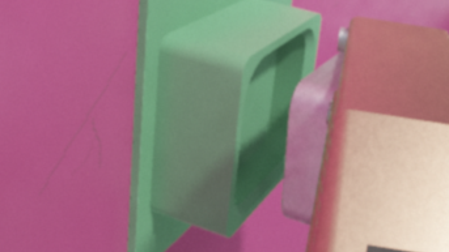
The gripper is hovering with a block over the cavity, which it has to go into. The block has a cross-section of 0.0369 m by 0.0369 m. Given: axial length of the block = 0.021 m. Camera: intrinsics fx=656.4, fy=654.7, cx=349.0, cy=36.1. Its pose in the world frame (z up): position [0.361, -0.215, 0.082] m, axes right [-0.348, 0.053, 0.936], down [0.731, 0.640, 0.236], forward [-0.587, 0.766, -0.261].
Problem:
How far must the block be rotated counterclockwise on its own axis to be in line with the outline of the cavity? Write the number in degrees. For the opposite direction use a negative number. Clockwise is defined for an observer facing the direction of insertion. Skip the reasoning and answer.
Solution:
0

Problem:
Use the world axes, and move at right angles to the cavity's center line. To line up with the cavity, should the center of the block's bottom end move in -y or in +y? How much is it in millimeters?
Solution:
0.0 mm
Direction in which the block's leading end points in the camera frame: [-0.93, -0.20, 0.32]

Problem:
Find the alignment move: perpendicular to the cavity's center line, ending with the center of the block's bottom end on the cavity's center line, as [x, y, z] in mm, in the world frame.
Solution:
[-0.1, 0.0, 0.0]

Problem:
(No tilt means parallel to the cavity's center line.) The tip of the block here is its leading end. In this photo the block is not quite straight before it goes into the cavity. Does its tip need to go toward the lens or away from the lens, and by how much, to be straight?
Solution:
Toward the lens, 4°

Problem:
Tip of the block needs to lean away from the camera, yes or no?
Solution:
No

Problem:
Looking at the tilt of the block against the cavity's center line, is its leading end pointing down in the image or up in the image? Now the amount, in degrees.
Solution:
Down, 1°

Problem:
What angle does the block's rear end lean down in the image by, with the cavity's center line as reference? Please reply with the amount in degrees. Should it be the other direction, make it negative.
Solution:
-1

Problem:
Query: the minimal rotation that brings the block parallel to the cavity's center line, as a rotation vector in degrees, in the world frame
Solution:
[-4, -1, 0]
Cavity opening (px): [277, 117]
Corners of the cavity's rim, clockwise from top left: [251, 72], [314, 29], [297, 151], [235, 218]
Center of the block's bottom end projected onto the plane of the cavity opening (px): [277, 117]
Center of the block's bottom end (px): [316, 129]
